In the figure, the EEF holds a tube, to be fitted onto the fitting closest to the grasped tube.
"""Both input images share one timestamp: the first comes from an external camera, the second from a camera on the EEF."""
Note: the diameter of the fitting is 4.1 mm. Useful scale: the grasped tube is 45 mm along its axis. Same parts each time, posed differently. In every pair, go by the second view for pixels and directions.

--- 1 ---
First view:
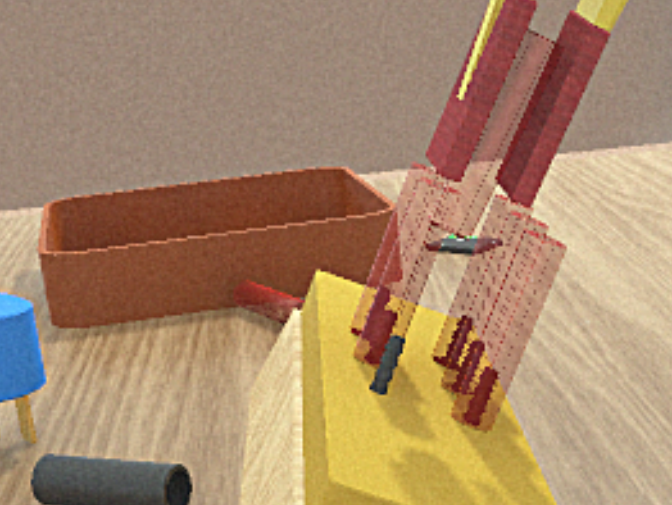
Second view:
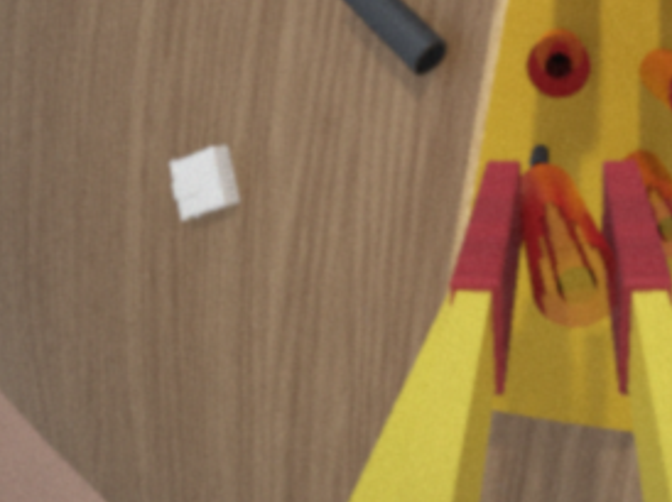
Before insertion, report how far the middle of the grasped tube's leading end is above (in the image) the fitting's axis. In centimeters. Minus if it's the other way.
0.07
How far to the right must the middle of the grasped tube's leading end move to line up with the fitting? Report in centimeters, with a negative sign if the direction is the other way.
-0.20
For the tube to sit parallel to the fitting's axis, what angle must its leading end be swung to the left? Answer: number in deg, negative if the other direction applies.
-6
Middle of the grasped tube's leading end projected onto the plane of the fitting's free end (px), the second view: (548, 162)

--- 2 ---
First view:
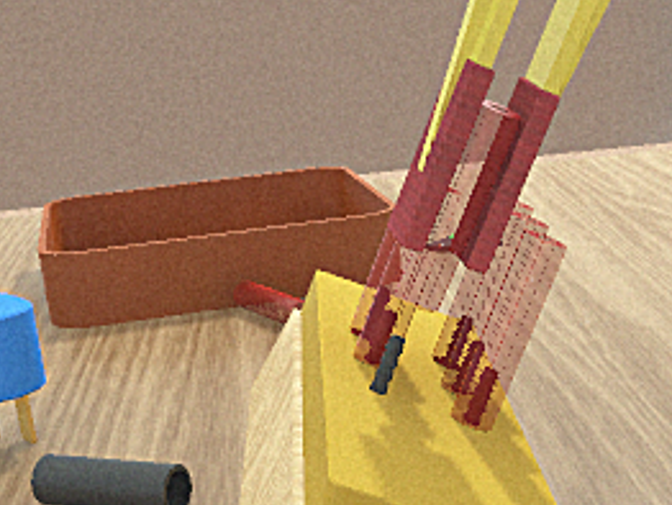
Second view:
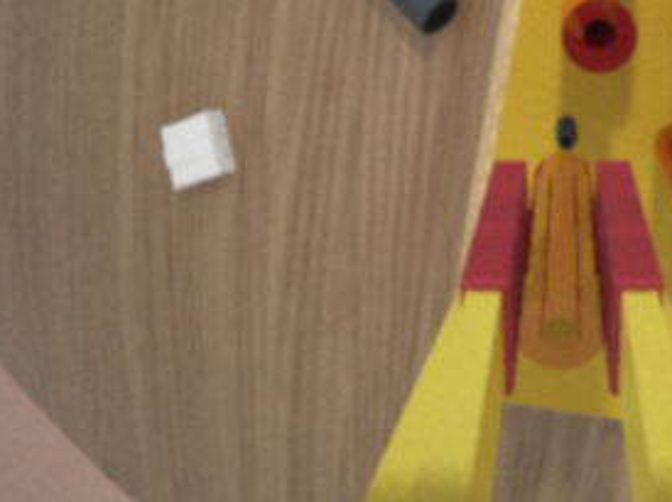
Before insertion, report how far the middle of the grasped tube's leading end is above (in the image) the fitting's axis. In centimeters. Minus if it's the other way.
-0.40
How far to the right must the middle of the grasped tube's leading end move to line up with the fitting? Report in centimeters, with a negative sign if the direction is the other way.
0.06
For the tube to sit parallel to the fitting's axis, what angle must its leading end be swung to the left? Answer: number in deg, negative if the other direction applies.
0
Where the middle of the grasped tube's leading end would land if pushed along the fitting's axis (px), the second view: (562, 164)

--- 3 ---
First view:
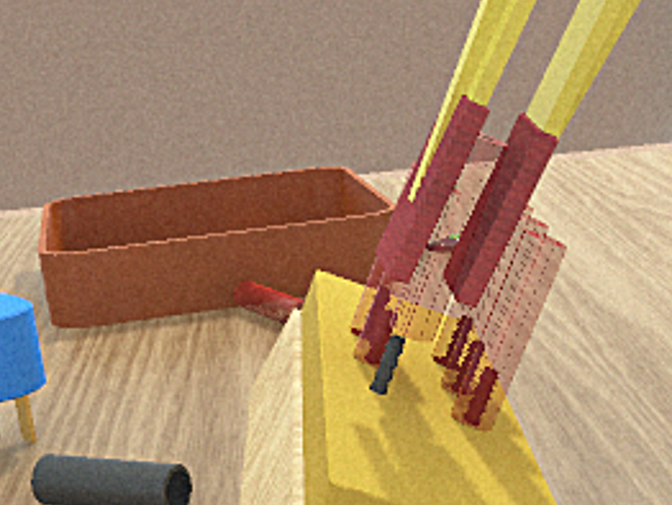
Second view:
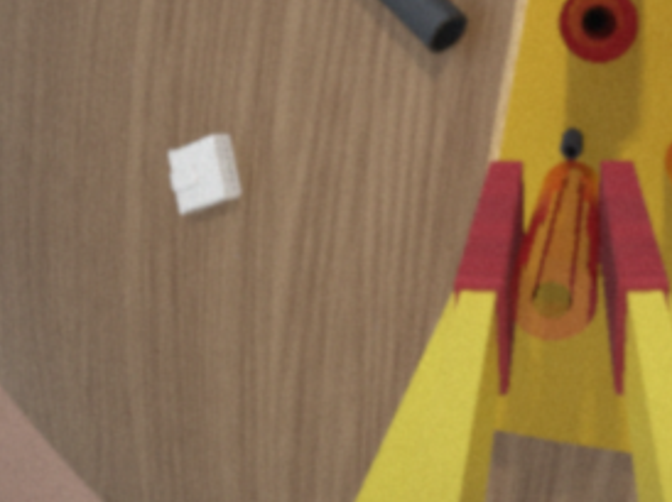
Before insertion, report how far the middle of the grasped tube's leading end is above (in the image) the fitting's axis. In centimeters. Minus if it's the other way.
-0.58
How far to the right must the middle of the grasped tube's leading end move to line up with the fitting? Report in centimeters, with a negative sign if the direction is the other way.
-0.02
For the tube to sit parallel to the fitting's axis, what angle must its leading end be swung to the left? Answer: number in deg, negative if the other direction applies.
1
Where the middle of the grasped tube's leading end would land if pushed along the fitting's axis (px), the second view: (572, 185)

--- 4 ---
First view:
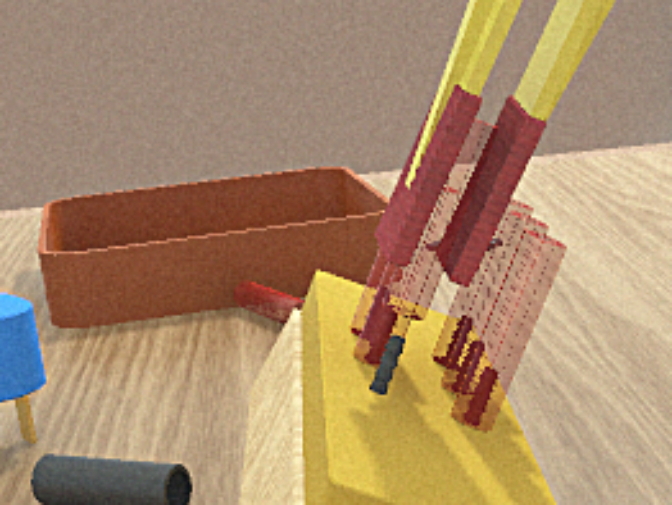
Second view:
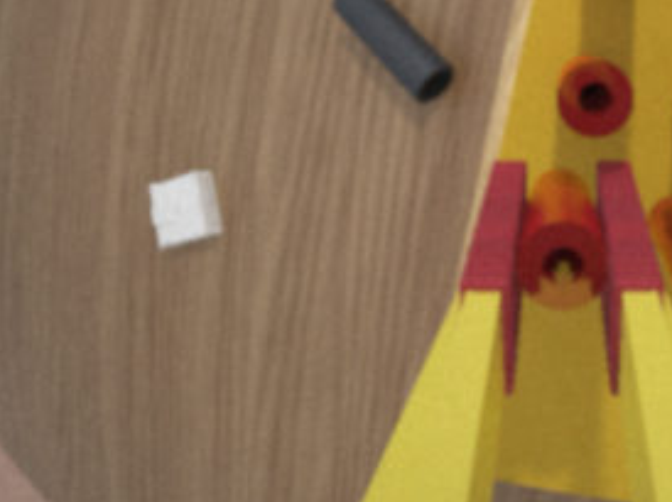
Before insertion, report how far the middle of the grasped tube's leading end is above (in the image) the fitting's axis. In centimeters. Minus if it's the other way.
0.36
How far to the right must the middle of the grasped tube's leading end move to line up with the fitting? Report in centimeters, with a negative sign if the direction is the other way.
-0.02
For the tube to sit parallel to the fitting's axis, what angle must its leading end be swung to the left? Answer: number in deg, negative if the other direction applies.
-1
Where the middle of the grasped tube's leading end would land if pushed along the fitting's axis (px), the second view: (560, 192)

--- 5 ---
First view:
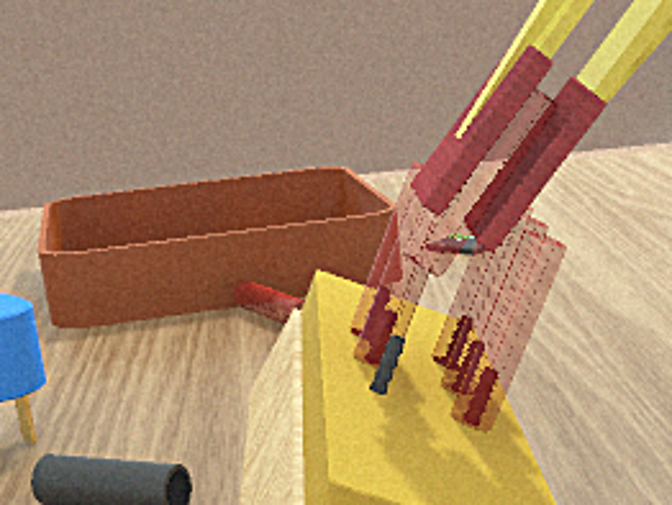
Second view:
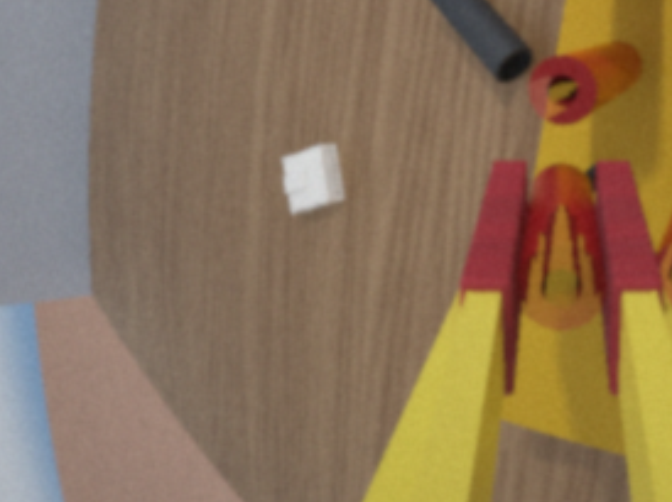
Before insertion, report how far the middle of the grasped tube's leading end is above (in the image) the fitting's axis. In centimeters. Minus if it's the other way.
0.33
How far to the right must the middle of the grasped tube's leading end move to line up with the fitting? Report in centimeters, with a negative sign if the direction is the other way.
-0.01
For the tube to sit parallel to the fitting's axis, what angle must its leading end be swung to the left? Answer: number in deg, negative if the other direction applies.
-14
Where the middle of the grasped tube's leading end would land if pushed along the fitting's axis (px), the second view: (583, 171)
